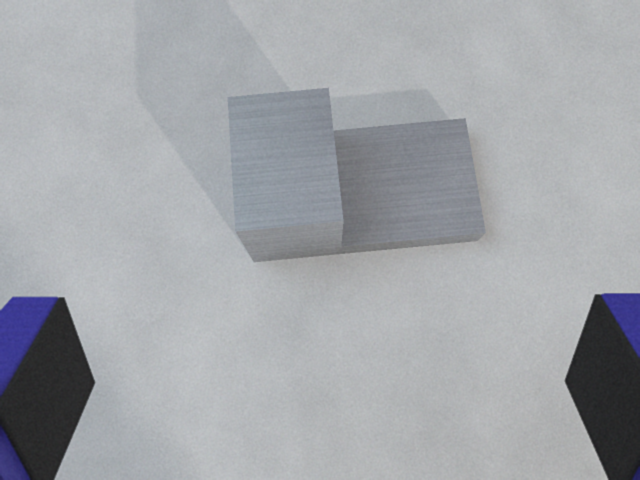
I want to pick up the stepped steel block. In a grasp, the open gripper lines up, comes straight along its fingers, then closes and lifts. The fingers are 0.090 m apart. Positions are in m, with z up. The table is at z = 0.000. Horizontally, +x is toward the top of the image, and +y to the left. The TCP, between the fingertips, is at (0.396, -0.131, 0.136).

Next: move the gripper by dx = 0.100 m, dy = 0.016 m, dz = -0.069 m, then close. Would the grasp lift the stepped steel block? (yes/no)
no

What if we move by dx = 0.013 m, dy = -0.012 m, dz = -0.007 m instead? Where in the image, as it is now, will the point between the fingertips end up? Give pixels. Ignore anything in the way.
(386, 278)

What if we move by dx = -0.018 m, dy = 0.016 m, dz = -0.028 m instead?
(254, 432)

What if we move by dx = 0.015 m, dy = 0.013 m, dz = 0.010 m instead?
(251, 249)
